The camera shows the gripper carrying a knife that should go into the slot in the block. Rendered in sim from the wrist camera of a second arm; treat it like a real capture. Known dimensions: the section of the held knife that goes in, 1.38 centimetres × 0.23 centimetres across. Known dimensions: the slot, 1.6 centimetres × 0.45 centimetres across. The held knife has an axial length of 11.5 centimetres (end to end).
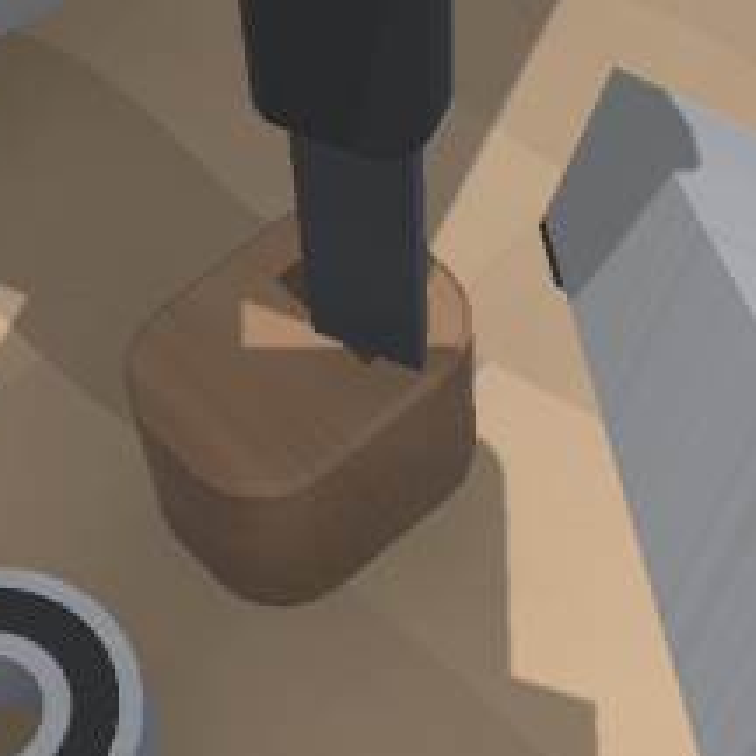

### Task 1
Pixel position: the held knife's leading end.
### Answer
(370, 347)
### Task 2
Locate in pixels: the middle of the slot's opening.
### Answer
(335, 310)
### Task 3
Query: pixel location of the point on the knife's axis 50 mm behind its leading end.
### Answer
(349, 61)
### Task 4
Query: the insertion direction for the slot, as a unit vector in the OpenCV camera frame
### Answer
[0.03, 0.40, 0.92]
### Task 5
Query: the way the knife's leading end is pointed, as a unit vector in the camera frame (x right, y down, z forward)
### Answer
[0.02, 0.43, 0.90]
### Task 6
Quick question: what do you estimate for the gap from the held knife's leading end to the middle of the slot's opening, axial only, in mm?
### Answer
0 mm
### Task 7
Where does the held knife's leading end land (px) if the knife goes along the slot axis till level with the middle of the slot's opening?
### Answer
(370, 348)
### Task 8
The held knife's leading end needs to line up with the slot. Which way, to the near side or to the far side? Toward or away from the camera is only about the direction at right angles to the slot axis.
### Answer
Far side
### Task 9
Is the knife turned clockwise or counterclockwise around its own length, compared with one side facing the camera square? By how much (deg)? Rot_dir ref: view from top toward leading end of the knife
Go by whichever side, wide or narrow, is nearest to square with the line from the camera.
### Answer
Clockwise, 28°
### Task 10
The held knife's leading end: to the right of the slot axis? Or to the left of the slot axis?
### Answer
Right
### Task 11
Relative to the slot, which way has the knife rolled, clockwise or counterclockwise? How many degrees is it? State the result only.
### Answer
Counterclockwise, 24°
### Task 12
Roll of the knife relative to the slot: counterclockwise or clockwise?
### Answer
Counterclockwise
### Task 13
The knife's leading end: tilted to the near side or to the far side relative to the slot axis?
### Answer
Near side
